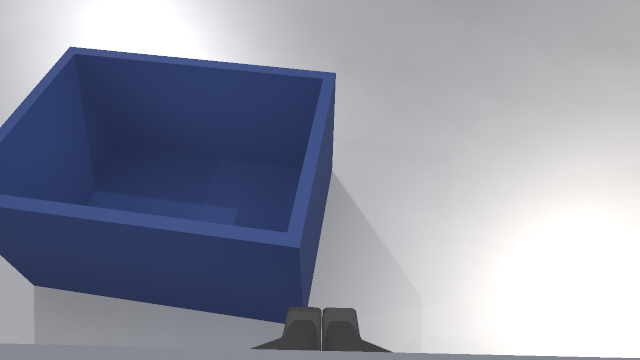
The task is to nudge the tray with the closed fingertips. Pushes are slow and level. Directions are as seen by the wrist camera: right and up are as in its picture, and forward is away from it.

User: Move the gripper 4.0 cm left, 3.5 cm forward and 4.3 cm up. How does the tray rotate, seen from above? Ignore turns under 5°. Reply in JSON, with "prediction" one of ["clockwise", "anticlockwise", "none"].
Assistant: {"prediction": "anticlockwise"}

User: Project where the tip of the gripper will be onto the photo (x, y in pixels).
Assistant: [206, 169]

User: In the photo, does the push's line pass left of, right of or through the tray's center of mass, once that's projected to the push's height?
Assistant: Right of it
